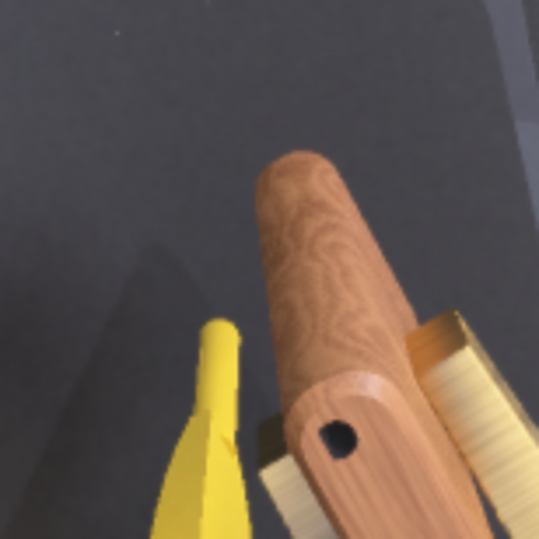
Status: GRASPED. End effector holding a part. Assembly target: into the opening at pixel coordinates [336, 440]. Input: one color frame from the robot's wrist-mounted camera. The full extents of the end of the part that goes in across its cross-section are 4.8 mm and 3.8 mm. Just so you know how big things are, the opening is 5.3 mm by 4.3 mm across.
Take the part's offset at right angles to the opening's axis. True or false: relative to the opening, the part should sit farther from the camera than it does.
True
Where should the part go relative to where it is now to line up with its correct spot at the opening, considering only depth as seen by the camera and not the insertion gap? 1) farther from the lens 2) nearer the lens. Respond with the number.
1
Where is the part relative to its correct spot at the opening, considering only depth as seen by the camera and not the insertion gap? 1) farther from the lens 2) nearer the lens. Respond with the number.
2
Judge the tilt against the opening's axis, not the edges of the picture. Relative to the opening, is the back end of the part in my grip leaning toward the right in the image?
No
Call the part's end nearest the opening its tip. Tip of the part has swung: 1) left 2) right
2
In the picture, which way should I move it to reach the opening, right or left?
right
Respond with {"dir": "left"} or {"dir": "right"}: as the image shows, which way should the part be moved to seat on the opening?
{"dir": "right"}
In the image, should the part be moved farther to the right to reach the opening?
Yes
